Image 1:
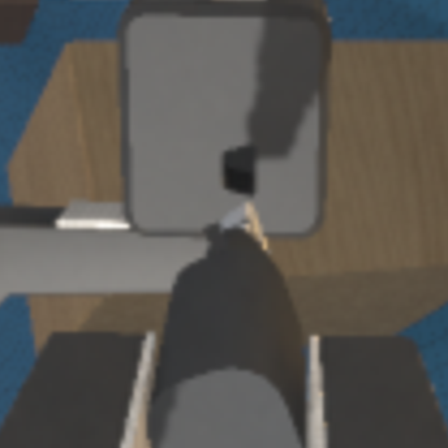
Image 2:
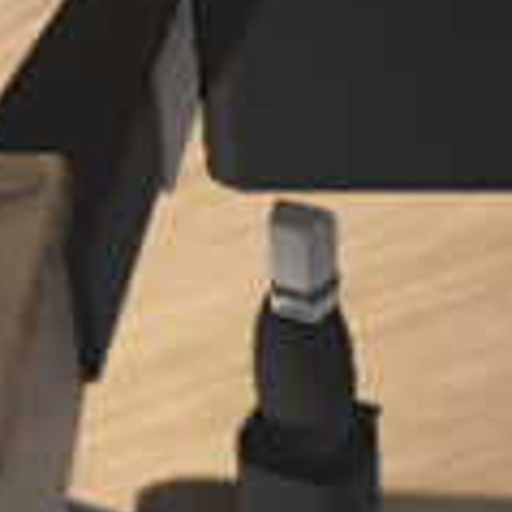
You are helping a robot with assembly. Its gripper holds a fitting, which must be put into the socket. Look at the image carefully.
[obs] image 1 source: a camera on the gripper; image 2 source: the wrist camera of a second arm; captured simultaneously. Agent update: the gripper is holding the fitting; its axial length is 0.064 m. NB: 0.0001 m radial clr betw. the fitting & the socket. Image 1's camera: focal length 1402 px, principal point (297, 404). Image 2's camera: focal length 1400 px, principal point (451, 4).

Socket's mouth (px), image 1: (238, 170)
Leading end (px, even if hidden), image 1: (243, 229)
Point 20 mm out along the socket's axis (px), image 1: (234, 213)
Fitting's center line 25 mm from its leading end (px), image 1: (239, 297)
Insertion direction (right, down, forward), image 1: [-0.01, -0.42, 0.91]
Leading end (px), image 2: (297, 214)
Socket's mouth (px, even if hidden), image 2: (330, 101)
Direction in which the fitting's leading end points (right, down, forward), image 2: [0.02, -0.87, -0.49]
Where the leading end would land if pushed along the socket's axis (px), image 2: (290, 95)
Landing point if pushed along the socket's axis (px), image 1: (245, 198)

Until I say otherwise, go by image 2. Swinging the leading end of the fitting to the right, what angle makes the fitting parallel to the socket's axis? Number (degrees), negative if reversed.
-0.3

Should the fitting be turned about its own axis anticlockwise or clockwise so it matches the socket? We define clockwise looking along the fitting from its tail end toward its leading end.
Clockwise

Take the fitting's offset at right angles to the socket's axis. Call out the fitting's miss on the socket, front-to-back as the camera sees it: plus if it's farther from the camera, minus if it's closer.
+1.4 mm
